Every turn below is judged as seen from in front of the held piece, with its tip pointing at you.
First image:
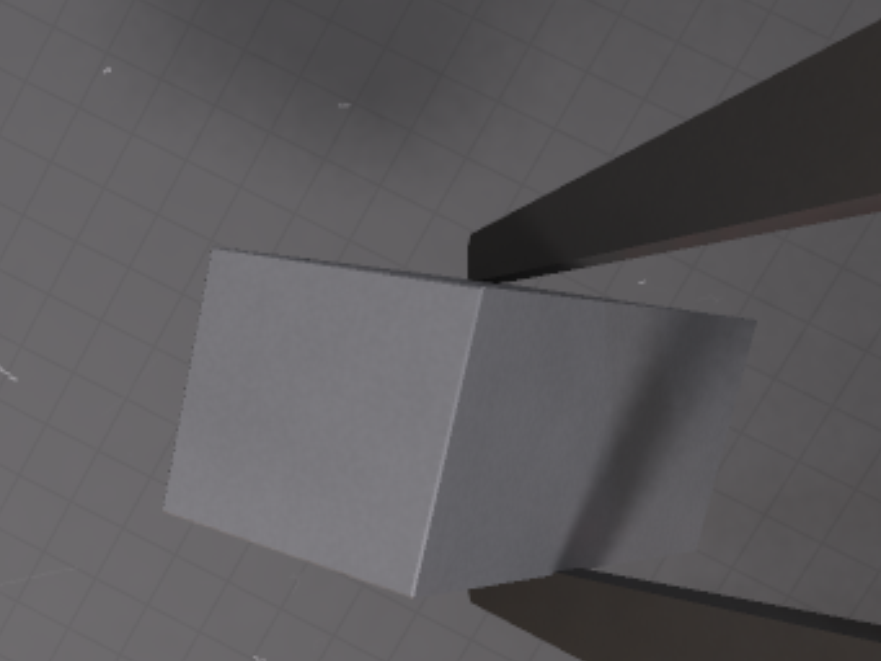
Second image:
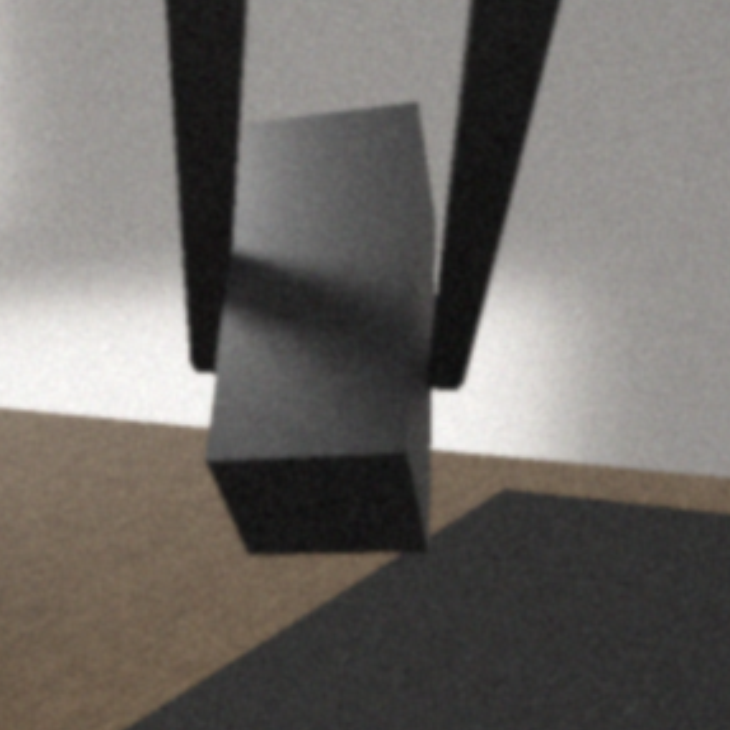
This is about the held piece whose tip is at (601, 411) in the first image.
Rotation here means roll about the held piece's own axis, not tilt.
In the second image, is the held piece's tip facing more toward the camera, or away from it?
toward
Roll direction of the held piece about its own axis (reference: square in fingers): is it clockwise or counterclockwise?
counterclockwise
